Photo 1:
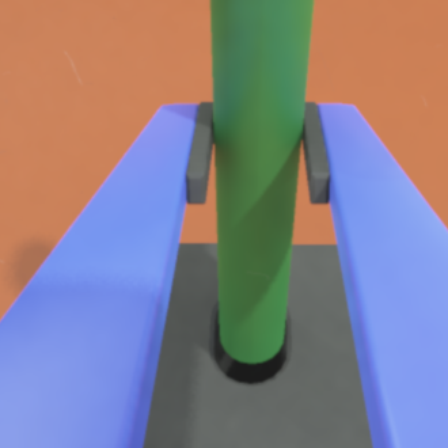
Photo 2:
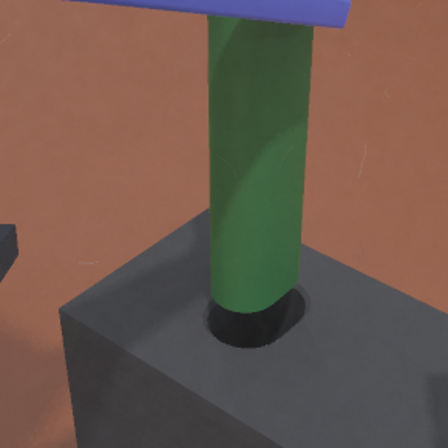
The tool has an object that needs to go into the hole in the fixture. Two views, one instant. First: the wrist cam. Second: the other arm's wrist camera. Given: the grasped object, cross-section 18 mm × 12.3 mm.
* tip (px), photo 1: [252, 319]
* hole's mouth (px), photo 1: [250, 333]
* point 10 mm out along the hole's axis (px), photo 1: [251, 307]
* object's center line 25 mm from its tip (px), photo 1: [254, 245]
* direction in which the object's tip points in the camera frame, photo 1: [-0.02, 0.70, 0.71]
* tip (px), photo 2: [255, 281]
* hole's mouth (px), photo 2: [257, 309]
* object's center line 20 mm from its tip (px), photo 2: [257, 190]
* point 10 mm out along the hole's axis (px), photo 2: [258, 267]
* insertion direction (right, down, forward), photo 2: [-0.04, 0.80, 0.60]
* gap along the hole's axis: 7.4 mm
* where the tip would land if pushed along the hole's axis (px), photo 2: [254, 312]
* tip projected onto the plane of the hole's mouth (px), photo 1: [251, 338]
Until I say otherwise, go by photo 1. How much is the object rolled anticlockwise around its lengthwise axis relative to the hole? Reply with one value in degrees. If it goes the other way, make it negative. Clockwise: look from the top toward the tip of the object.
0.0
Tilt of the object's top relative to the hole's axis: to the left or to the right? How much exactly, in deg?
0.0°
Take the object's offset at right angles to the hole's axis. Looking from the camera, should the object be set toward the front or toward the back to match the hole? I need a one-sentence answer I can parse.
It should be set toward the back.
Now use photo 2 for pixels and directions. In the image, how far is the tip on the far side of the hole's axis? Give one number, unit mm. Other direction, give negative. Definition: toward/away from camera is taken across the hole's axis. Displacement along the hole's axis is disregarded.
-1.0
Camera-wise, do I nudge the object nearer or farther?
farther
